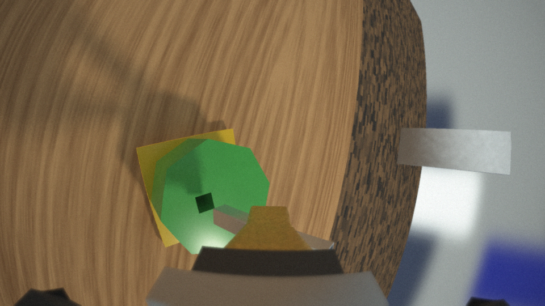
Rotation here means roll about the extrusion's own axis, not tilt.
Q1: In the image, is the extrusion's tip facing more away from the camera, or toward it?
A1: Away
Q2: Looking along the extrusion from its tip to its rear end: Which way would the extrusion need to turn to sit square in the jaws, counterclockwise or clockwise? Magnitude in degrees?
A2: 3° clockwise
